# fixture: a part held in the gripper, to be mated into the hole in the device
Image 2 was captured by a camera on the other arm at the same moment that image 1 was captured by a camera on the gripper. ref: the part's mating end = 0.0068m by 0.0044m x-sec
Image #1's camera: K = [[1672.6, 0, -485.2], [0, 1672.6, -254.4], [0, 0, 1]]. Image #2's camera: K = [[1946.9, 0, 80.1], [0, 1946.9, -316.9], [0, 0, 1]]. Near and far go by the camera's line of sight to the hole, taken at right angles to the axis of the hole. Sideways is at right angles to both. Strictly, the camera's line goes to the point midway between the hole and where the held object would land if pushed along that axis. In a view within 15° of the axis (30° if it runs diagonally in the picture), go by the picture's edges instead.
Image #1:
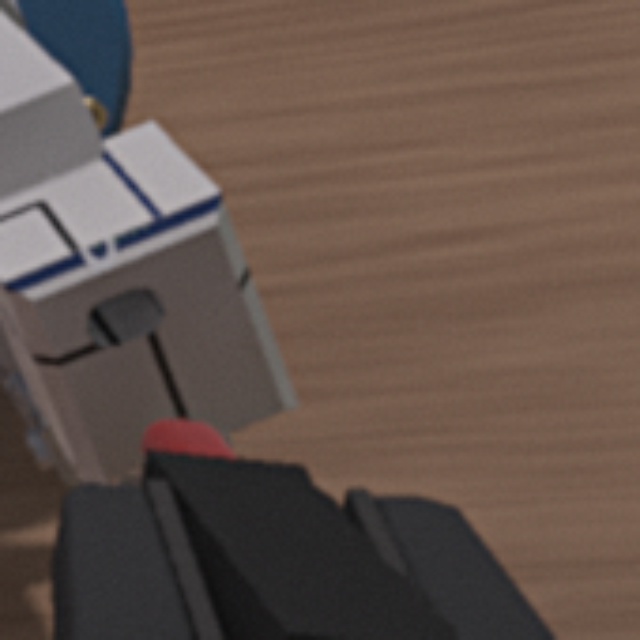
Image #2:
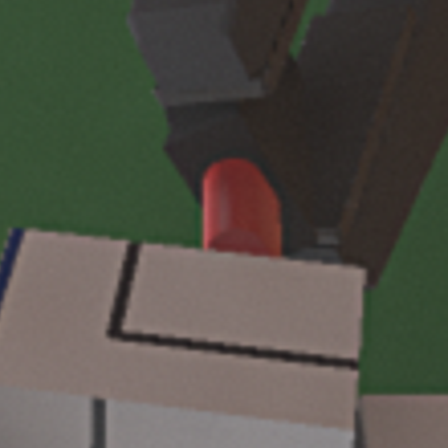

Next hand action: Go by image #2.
Tilt the part's rear end 7° right, pivoting on its leading end. Roll it 30° counterclockwise, as seen from its rear end. Shift the part 8 mm left and 2 mm farther from the camera. Then guide it straight in.

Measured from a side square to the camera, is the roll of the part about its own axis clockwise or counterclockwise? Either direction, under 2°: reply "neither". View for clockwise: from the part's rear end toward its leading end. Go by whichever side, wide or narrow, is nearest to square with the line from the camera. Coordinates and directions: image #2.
clockwise
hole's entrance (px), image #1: [125, 317]
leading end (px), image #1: [179, 443]
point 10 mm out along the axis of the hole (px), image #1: [174, 383]
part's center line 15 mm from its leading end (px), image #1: [260, 544]
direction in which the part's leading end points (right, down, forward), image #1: [-0.01, -0.10, 1.00]
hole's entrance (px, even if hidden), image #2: [114, 325]
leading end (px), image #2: [243, 265]
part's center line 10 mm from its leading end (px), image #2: [241, 178]
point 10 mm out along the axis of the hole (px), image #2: [136, 232]
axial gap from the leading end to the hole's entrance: 7 mm
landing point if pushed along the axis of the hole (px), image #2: [233, 330]
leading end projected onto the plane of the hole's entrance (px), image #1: [146, 396]
